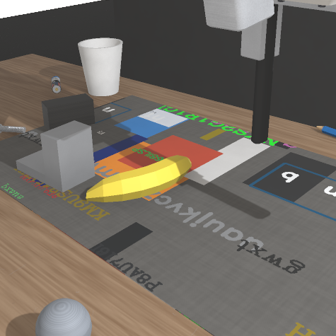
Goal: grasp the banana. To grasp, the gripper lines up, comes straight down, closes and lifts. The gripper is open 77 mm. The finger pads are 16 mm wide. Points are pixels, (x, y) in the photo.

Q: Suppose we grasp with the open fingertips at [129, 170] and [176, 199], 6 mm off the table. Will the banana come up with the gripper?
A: Yes
